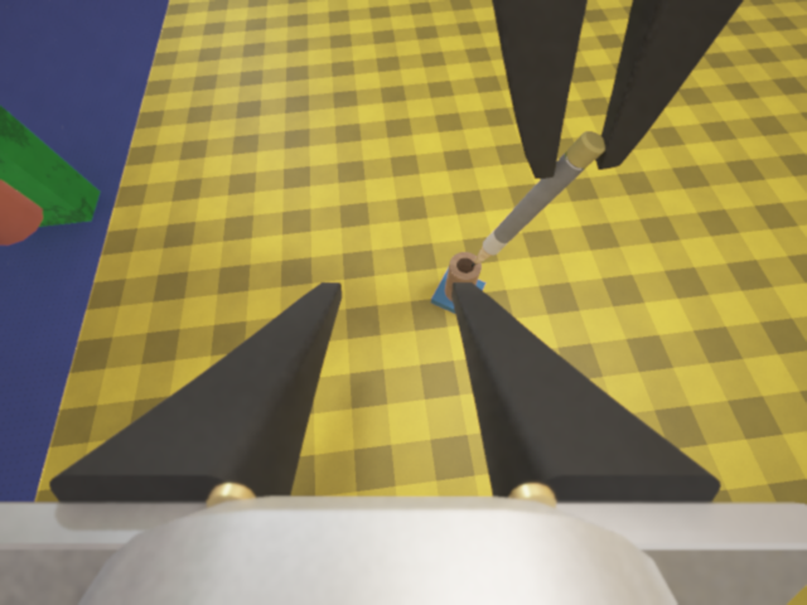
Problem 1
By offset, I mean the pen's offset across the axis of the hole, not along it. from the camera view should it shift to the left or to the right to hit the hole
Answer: to the left
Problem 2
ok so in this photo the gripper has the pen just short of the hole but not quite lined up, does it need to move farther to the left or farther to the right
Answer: farther to the left
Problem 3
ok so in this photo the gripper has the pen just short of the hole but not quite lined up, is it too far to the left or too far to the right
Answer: too far to the right
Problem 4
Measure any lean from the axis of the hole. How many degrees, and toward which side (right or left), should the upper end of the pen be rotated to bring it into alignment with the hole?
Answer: 17° to the left
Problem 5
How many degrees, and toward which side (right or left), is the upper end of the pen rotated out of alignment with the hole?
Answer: 17° to the right
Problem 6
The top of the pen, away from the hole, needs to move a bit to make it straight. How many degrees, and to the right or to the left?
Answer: 17° to the left
